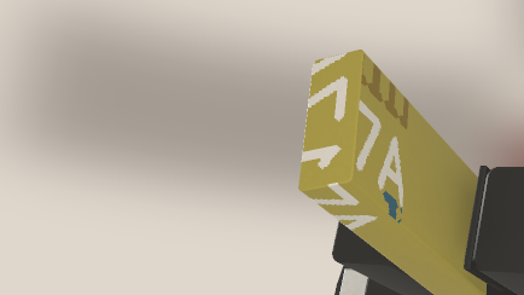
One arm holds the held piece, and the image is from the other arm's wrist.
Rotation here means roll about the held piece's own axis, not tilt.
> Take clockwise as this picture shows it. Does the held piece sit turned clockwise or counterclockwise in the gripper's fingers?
Counterclockwise
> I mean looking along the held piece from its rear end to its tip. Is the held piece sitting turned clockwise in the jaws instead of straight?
Yes
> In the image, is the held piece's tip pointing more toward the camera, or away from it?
Toward
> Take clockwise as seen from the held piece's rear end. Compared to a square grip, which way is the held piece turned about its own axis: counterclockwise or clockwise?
Clockwise
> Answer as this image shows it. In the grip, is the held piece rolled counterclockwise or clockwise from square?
Counterclockwise
